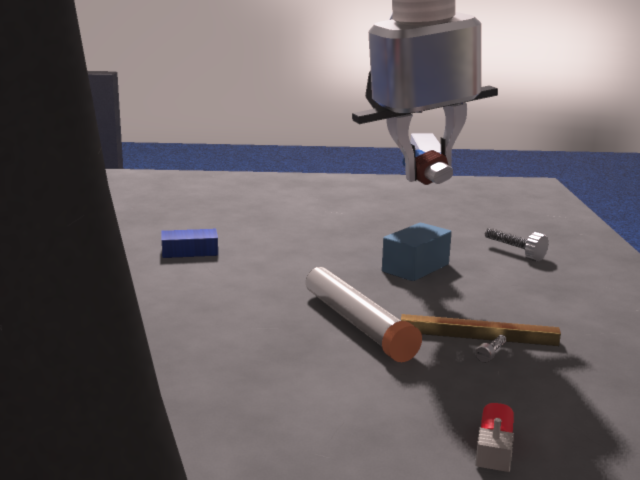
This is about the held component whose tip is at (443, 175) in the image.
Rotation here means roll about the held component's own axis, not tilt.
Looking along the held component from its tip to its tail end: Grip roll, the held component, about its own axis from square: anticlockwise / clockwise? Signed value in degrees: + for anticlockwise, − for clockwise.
13.2
